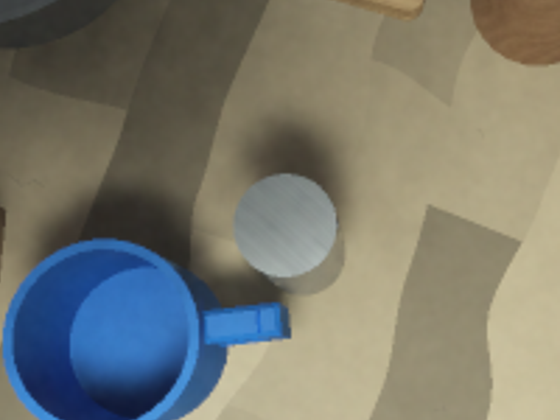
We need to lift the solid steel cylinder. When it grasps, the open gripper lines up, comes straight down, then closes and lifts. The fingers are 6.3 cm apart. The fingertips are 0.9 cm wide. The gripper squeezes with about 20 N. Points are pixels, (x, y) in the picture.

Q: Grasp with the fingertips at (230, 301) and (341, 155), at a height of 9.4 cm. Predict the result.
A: It's held firmly, and lifts cleanly.
